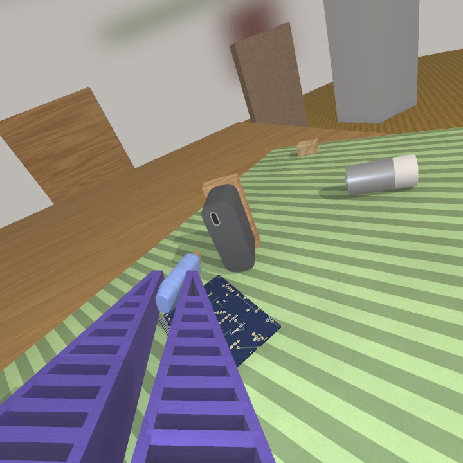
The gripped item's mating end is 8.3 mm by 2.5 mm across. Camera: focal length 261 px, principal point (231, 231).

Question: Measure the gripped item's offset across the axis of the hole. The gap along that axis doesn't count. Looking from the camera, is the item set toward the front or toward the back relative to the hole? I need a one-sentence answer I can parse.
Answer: It is set toward the front.
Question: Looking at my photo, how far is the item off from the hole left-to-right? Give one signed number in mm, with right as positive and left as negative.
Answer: -2.7 mm
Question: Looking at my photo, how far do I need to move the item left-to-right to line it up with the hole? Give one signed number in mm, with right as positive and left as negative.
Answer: +2.7 mm
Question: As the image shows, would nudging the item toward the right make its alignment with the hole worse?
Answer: No
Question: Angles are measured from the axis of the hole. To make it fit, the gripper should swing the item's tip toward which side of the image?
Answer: Left
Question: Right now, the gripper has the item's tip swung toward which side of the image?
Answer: Right
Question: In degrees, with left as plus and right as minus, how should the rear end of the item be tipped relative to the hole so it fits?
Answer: -13°
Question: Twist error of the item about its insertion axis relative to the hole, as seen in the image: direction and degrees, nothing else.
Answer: clockwise 18°
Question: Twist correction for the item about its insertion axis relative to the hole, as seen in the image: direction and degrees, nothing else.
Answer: counterclockwise 18°
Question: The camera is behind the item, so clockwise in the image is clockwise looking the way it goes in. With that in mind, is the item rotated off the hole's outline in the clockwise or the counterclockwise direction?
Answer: It's rotated off in the clockwise direction.
